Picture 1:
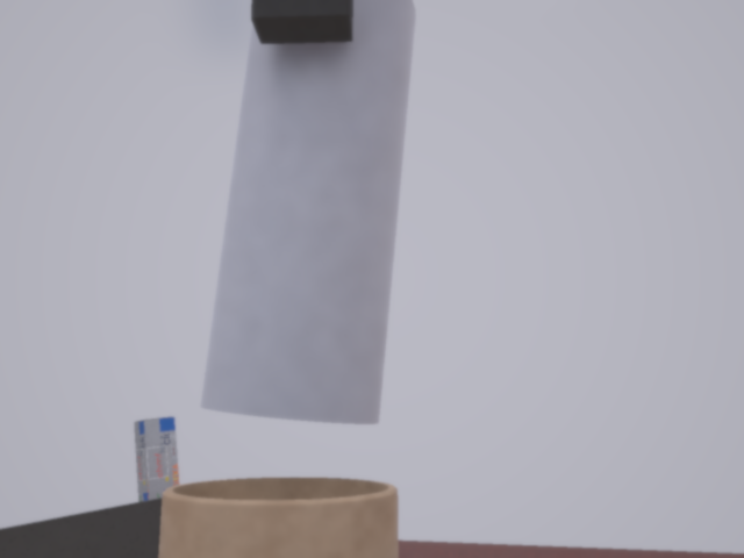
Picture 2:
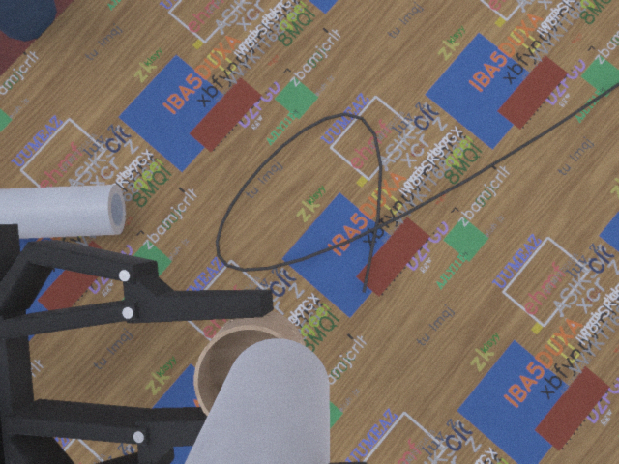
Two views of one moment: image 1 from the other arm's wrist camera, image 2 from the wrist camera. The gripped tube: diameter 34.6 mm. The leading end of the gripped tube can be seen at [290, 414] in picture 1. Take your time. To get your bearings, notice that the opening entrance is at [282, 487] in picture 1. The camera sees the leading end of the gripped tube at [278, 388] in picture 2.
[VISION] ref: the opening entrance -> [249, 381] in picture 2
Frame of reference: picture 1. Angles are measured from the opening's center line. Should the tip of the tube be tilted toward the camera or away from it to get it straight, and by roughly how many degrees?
Toward the camera, 3°
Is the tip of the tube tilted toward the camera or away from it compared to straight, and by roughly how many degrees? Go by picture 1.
Away from the camera, 3°
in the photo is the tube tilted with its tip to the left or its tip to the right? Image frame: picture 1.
left
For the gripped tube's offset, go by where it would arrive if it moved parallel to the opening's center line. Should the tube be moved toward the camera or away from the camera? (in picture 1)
toward the camera
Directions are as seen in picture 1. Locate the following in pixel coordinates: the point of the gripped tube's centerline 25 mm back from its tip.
[305, 288]
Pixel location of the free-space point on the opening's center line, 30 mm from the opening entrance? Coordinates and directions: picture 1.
[287, 317]
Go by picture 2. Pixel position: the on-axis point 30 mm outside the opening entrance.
[238, 409]
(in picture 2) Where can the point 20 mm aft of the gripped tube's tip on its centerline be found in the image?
[272, 414]
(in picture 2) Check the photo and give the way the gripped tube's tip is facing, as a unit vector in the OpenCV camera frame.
[0.04, -0.11, 0.99]
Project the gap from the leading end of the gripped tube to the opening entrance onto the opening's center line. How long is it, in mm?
12.5 mm
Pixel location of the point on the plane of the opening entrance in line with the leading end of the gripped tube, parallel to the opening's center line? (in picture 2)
[280, 377]
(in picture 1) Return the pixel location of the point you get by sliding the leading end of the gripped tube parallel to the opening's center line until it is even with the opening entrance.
[289, 481]
